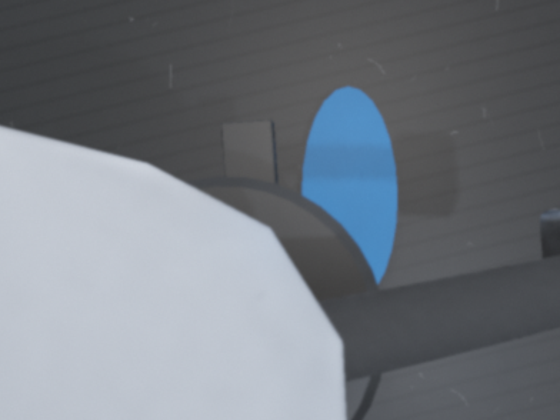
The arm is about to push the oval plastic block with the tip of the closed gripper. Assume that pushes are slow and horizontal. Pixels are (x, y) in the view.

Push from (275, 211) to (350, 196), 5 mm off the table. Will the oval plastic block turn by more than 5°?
No
